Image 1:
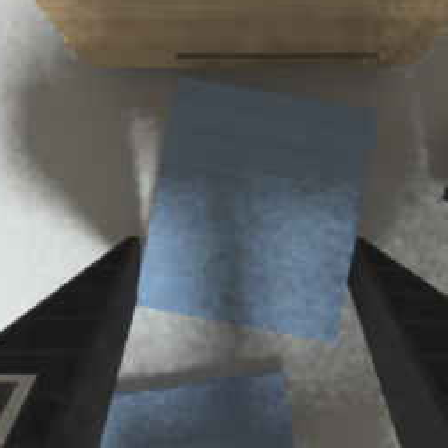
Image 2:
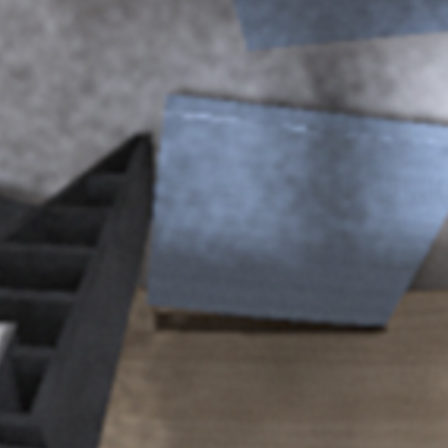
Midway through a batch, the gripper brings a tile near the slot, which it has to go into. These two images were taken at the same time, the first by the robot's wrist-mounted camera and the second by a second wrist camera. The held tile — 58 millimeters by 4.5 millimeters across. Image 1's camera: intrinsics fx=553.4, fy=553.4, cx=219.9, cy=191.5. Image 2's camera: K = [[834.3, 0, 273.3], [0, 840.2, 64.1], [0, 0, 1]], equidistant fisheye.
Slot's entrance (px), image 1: (276, 57)
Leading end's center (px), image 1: (276, 93)
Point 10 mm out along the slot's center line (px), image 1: (276, 90)
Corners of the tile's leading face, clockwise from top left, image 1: (176, 74), (378, 110), (374, 112), (178, 77)
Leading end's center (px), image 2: (268, 308)
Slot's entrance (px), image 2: (268, 322)
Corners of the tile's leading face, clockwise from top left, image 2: (148, 288), (384, 309), (385, 325), (146, 304)
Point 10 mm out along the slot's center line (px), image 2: (267, 307)
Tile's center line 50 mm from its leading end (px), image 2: (309, 180)
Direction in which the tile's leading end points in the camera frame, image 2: [-0.16, 0.71, 0.68]
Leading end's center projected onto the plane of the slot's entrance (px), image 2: (269, 325)
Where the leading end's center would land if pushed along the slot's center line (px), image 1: (276, 56)
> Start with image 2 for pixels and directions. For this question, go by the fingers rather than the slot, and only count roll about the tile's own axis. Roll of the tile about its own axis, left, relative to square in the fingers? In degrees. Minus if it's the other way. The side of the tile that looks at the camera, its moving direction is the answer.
-1
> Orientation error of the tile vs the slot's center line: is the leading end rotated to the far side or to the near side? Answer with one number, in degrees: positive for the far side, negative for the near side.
-7
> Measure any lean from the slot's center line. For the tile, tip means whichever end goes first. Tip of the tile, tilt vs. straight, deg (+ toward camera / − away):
7°
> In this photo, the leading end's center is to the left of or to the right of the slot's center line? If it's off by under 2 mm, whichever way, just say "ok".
ok
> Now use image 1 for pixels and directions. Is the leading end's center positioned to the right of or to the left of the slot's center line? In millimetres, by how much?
0 mm
